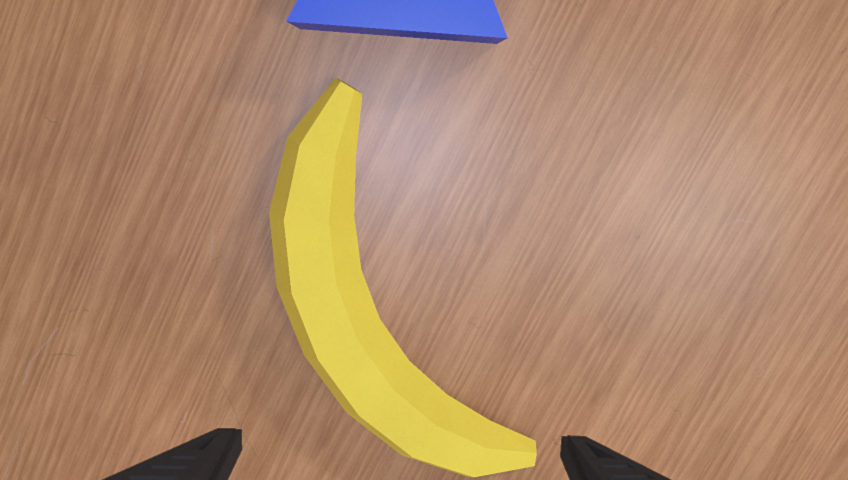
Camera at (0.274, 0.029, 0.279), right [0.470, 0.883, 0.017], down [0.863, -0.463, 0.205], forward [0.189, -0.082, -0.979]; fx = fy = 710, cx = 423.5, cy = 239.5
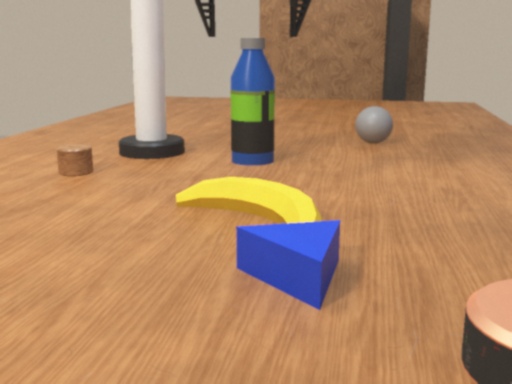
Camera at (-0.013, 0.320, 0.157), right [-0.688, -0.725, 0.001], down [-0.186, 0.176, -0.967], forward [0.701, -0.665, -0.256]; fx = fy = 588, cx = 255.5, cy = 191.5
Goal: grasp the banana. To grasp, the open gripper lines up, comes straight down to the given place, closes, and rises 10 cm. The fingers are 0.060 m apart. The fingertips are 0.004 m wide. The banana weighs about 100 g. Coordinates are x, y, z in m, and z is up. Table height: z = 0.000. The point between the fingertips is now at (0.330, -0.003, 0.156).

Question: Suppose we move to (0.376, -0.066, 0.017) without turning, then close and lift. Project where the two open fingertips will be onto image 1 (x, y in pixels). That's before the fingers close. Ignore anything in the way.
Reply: (247, 433) and (398, 437)

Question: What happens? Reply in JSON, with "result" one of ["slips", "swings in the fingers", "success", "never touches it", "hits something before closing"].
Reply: {"result": "hits something before closing"}
